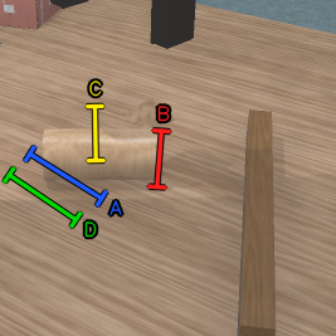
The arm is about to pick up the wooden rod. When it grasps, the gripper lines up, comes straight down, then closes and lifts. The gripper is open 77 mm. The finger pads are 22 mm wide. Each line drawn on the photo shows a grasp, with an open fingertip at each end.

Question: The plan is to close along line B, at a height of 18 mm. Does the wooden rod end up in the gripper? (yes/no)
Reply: yes
